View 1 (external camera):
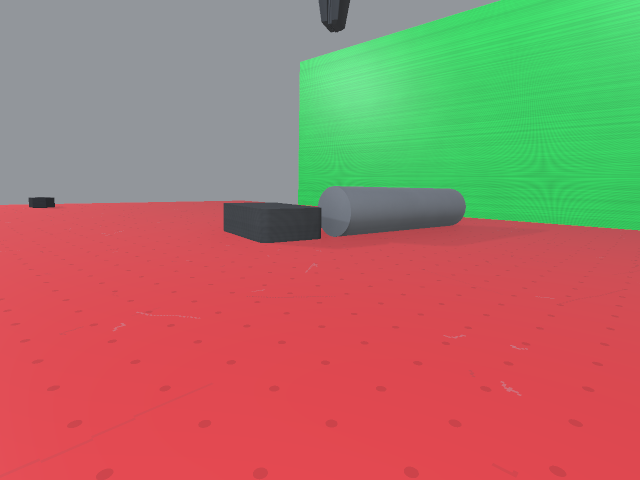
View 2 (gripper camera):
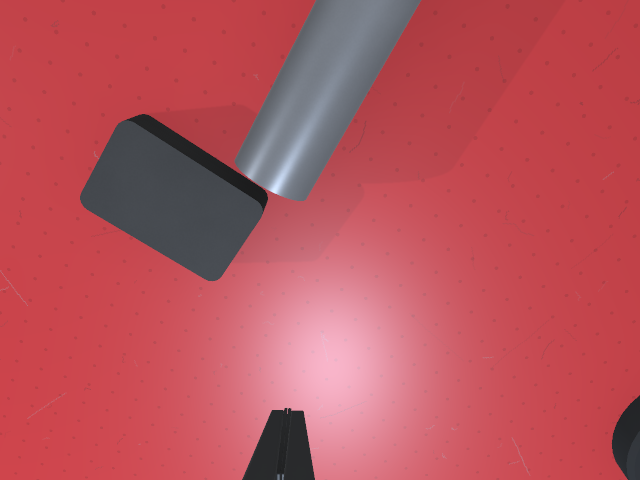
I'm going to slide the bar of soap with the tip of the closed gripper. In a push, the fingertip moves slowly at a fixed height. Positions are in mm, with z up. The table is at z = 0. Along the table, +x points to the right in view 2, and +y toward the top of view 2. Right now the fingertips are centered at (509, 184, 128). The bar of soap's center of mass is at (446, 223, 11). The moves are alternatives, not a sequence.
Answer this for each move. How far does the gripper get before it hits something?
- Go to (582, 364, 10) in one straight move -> About 182 mm
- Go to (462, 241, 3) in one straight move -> About 123 mm
